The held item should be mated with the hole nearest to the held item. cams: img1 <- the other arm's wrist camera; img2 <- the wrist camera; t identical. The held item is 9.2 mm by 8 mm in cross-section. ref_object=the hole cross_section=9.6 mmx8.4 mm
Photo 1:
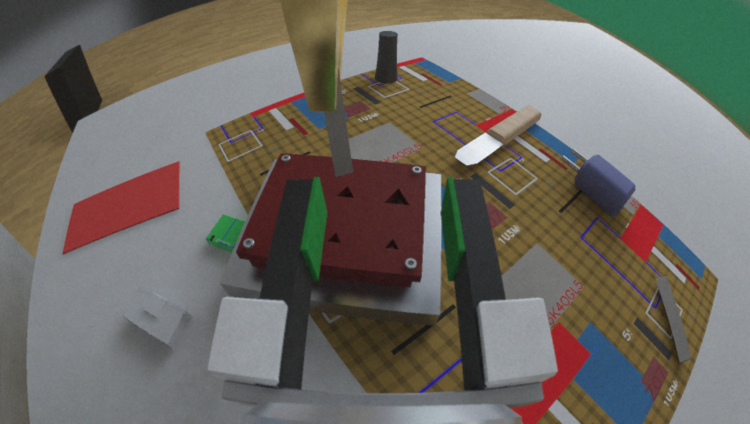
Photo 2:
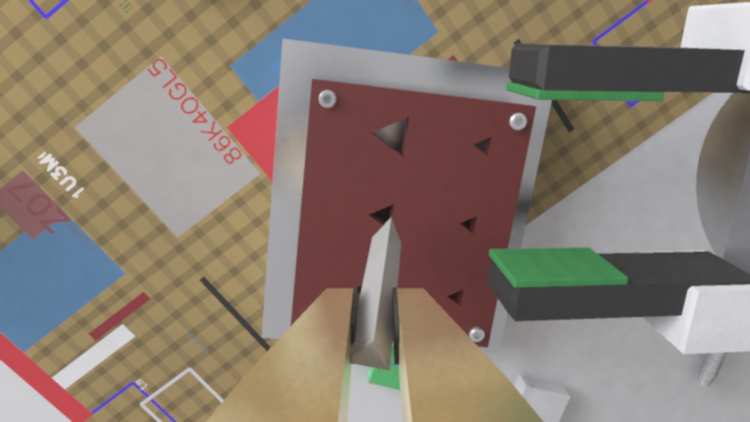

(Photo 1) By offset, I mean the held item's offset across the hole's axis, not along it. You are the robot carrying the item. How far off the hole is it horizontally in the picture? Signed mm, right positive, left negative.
-0.6 mm
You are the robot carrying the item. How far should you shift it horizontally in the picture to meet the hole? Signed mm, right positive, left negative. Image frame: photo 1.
+0.6 mm
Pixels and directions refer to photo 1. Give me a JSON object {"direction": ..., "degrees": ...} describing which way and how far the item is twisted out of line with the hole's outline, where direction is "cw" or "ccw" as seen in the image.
{"direction": "ccw", "degrees": 27}
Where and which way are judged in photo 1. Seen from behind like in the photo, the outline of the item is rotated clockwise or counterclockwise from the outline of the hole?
counterclockwise
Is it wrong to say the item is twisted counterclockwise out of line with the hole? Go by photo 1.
No
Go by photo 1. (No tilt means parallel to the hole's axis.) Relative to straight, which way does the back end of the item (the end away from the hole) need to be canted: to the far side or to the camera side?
Camera side
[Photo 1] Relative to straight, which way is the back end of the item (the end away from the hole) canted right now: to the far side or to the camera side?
Far side
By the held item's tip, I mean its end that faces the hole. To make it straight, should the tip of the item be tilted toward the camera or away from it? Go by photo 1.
The tip should be tilted 10° away from the camera.
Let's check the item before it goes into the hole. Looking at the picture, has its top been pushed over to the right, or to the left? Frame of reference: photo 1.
Left
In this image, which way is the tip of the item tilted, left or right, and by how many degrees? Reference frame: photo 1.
Right, 5 degrees
